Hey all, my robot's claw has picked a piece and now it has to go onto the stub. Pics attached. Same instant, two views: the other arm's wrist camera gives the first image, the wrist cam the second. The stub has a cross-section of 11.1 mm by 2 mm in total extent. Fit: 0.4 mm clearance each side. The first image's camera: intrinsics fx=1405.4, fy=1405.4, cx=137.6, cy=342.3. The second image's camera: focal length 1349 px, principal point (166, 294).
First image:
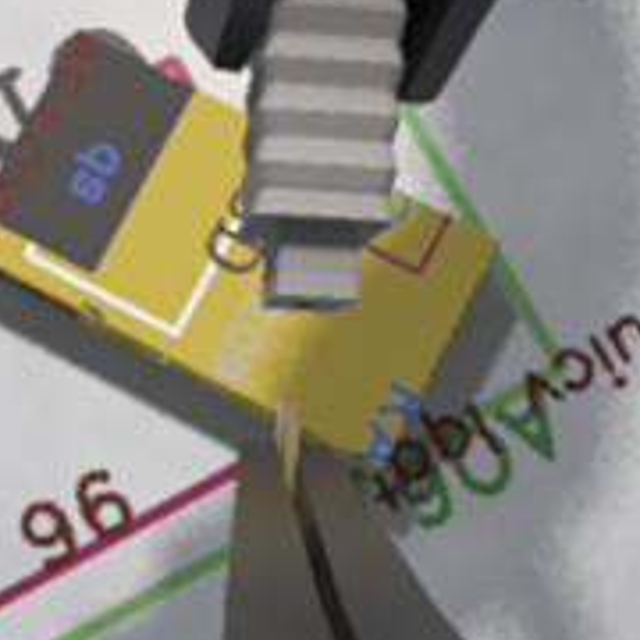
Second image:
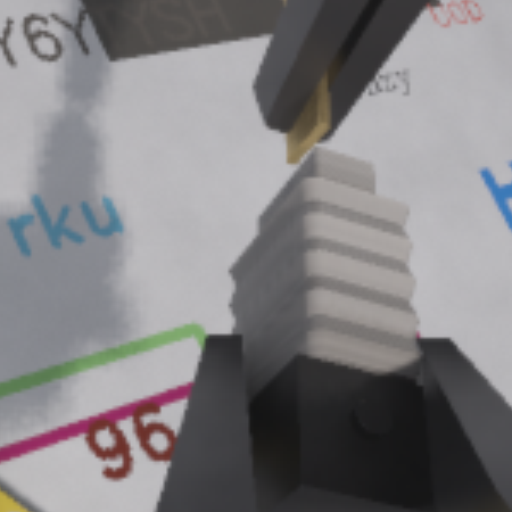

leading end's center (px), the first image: (306, 305)
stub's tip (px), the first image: (288, 403)
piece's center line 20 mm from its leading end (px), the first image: (315, 143)
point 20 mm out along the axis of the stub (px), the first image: (293, 244)
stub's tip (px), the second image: (307, 144)
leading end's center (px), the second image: (314, 191)
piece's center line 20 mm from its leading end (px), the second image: (318, 306)
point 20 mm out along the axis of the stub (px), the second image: (311, 254)
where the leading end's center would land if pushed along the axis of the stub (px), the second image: (312, 127)
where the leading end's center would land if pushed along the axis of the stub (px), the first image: (303, 402)
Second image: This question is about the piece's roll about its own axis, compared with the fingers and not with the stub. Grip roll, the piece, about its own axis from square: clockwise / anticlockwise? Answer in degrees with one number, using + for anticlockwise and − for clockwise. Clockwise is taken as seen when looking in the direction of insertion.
-24
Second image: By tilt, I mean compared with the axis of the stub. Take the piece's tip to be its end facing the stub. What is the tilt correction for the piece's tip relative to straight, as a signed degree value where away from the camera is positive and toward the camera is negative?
-3°
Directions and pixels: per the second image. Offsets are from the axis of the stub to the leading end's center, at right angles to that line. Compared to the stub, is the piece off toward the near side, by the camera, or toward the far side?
Toward the near side, 4.1 mm.
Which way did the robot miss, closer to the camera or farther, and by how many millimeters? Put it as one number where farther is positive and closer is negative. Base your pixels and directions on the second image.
-4.1 mm
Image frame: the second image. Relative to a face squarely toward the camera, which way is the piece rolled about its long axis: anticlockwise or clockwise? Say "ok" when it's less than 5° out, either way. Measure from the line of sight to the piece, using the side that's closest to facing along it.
clockwise
